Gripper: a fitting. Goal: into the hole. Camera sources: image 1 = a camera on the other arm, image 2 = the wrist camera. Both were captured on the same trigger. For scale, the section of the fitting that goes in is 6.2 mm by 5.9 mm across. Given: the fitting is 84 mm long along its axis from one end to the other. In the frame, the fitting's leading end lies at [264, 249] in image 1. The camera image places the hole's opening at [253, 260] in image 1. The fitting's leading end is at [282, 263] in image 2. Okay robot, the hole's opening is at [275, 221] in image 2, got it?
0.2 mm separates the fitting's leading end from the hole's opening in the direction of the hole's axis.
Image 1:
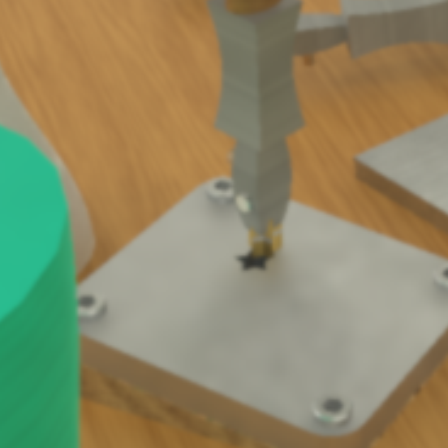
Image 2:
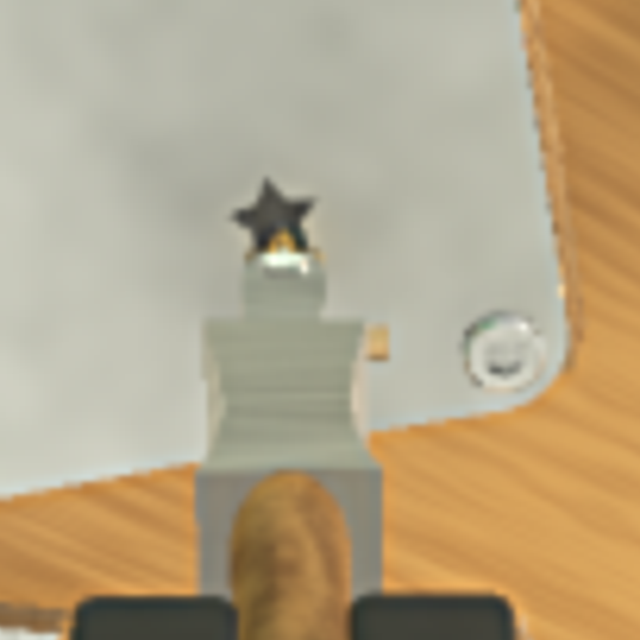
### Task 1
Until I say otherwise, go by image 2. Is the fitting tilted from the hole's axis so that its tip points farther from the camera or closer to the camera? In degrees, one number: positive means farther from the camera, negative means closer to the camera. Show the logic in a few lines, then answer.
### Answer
If it were straight, the fitting would be seen about 20° from end-on
It's seen about 20° from end-on
Its back end leans 20 - 20 = 0°
Final answer: 0
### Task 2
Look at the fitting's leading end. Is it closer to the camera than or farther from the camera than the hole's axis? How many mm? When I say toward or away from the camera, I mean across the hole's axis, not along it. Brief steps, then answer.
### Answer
Image 2: tip at [282, 263], hole at [275, 221]
Image 1: tip at [264, 249], hole at [253, 260]
Let g be the gap along the axis, d the offset away from image 2's camera, and s the offset to the right in image 2
s ≈ 0.7 mm
In image 2 it looks 3.4 mm out along the axis: 0.33 g + 0.94 d - 0.01 s = 3.4
In image 1 it looks 1.9 mm out along the axis: 0.79 g + 0.43 d + 0.44 s = 1.9
Solving: g = 0.1 mm, d = 3.6 mm
Final answer: farther, 3.6 mm
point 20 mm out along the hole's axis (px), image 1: [250, 169]
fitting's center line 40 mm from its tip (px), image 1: [257, 58]
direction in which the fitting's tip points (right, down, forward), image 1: [-0.07, 0.74, 0.67]
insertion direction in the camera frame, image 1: [-0.09, 0.74, 0.67]
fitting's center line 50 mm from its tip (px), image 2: [289, 548]
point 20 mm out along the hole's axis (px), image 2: [273, 313]
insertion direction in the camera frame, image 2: [0.02, -0.59, 0.81]
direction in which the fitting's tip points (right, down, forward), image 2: [0.01, -0.58, 0.81]
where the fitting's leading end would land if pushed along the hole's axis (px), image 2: [282, 262]
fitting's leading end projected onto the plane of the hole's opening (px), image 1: [264, 250]
